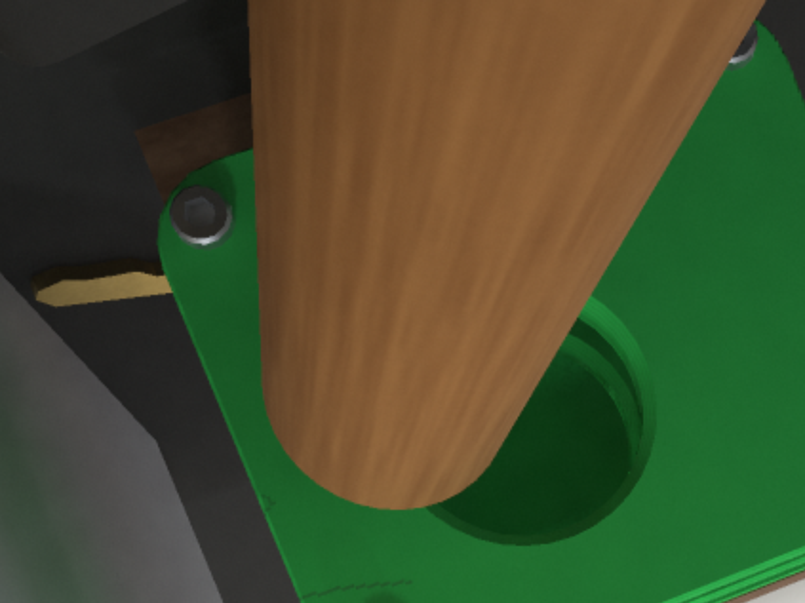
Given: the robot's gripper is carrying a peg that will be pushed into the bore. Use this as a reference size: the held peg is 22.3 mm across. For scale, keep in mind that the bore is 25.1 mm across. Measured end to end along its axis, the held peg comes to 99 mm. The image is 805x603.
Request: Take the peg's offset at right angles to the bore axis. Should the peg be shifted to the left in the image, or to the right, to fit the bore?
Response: It should be shifted to the right.

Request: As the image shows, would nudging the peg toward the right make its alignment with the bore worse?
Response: No

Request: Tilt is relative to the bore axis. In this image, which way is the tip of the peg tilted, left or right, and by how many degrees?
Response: Left, 11 degrees

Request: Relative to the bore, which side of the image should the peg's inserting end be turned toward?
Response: Right
